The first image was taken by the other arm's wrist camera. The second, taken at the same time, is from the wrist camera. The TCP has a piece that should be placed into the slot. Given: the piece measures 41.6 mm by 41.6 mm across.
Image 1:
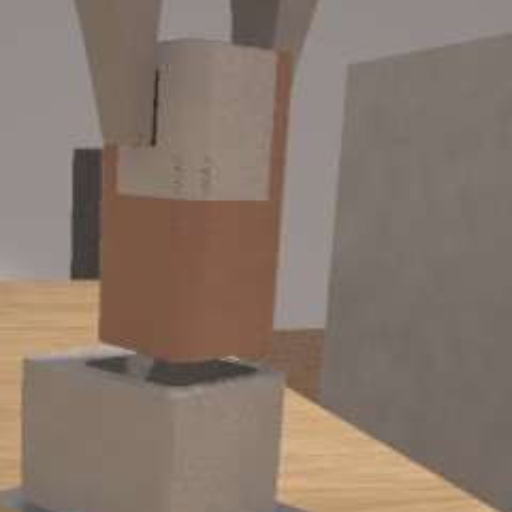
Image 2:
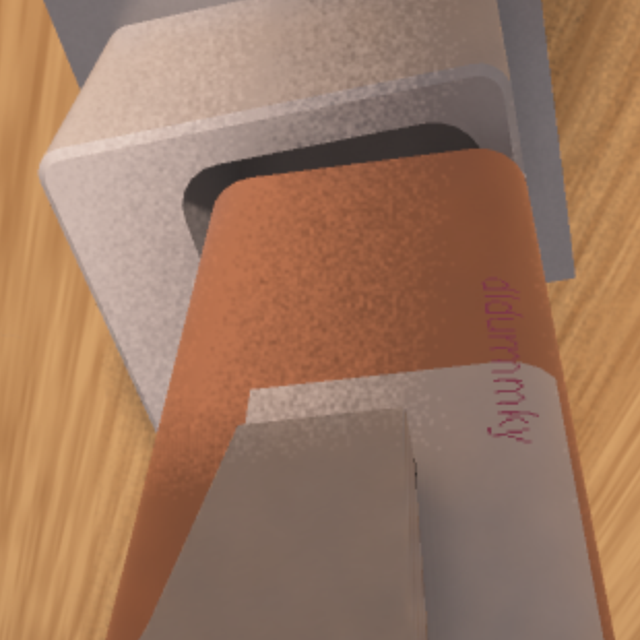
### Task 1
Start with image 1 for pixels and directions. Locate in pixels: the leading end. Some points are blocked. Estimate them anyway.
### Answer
[184, 344]
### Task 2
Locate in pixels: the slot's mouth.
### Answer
[171, 366]
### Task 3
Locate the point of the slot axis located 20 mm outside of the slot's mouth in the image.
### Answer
[174, 302]
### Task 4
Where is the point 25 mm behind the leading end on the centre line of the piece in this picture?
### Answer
[188, 262]
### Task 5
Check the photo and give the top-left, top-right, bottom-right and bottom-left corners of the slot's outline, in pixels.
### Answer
[75, 362], [168, 348], [267, 370], [175, 388]
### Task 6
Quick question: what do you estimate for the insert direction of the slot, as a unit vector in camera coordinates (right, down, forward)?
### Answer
[-0.04, 0.97, 0.24]
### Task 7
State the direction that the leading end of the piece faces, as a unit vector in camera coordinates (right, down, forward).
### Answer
[-0.04, 0.97, 0.25]
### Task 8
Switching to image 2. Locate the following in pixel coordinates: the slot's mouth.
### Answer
[355, 277]
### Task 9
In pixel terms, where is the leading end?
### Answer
[384, 298]
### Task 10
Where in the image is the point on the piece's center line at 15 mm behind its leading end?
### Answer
[383, 363]
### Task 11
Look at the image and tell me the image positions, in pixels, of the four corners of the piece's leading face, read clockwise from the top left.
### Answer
[200, 183], [524, 140], [541, 396], [269, 426]
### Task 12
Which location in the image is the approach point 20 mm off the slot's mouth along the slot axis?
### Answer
[350, 359]
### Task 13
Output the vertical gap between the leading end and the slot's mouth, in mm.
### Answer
7.7
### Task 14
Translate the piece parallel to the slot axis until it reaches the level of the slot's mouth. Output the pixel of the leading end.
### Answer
[385, 268]
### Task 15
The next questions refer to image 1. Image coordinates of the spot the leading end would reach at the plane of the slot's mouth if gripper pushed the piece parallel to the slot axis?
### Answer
[183, 368]
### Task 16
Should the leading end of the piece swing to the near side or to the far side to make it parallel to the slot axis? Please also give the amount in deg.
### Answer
1° to the near side
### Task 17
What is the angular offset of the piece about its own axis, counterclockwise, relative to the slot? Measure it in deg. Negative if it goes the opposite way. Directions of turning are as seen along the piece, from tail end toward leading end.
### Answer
-4
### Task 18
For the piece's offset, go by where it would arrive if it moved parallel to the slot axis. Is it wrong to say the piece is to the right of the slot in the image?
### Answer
No
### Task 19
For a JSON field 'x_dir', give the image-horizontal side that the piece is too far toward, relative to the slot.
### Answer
right
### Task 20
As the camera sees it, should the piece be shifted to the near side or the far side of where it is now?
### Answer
the far side
